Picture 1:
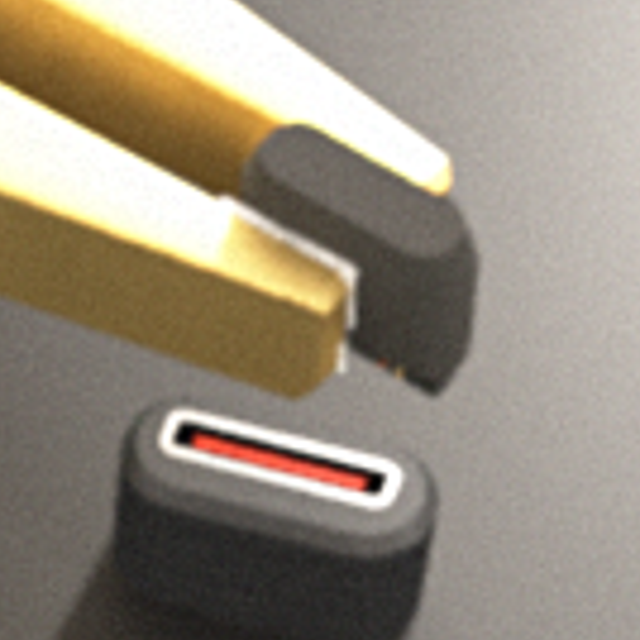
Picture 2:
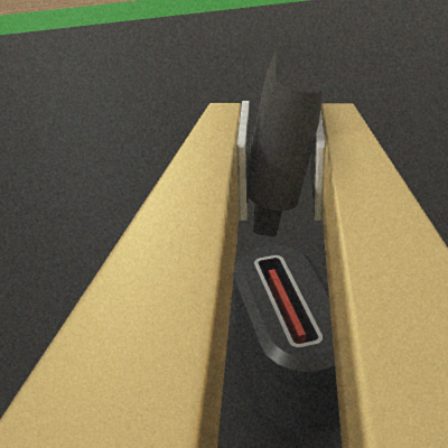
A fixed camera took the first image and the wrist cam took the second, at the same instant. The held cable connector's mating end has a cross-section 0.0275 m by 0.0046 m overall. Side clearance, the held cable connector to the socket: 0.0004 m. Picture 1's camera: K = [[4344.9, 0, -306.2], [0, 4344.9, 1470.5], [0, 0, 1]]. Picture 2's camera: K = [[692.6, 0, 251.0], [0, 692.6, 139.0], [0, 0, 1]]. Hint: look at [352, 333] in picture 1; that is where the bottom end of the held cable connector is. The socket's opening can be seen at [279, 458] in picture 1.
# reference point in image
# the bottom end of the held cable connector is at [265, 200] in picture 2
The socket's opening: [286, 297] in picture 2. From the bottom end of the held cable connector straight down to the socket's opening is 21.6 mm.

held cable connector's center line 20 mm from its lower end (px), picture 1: [358, 238]
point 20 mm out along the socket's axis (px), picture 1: [295, 344]
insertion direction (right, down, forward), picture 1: [0.02, 0.49, 0.87]
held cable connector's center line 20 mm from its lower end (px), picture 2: [286, 115]
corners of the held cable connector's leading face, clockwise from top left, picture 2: [256, 168], [276, 172], [276, 238], [252, 234]
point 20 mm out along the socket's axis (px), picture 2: [286, 221]
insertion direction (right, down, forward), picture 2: [0.02, 0.88, 0.47]
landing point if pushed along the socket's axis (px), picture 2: [266, 281]
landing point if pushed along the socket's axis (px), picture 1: [333, 456]

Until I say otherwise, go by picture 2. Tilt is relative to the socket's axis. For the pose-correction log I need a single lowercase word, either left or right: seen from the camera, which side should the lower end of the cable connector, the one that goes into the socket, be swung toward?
right

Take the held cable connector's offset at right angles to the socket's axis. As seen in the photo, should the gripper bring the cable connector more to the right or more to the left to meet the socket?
It should bring it more to the right.

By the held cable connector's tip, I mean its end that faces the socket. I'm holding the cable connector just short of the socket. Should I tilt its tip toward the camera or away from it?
Away from the camera.

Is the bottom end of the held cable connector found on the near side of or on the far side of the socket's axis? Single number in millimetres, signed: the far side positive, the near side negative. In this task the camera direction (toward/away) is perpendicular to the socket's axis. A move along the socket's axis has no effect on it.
5.3

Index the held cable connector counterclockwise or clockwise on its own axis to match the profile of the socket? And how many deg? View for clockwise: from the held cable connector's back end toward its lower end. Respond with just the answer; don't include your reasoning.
18° counterclockwise

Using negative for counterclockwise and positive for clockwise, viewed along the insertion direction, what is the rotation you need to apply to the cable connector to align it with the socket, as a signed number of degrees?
-18°

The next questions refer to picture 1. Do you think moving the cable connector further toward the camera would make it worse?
No

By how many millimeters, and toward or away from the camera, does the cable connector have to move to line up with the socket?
1.5 mm toward the camera.
